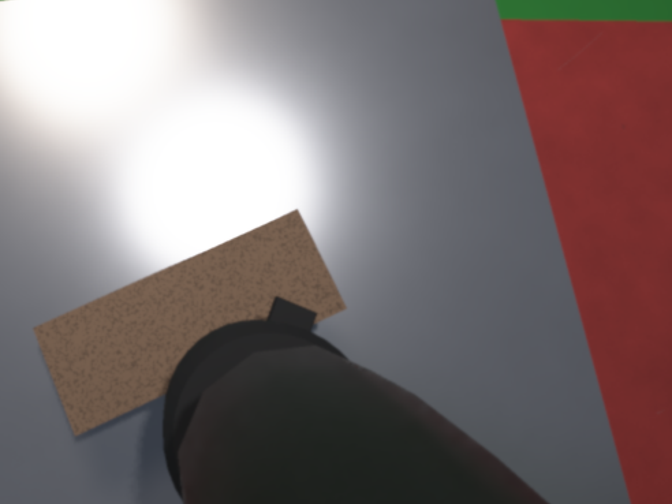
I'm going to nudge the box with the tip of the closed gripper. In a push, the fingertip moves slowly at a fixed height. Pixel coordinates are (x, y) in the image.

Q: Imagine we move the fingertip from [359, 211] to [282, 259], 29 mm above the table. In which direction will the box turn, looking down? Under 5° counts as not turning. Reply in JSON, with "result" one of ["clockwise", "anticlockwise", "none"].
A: {"result": "none"}
